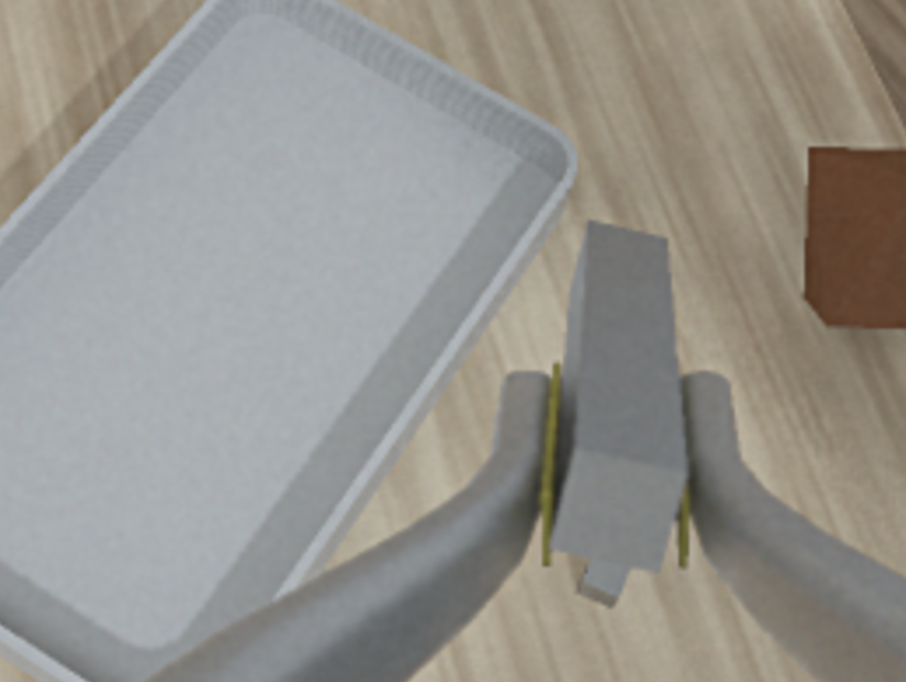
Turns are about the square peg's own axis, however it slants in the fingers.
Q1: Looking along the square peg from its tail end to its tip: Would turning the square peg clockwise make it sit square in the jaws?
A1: No
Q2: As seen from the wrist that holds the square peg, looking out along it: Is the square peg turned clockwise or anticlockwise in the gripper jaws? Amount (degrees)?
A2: 13° clockwise
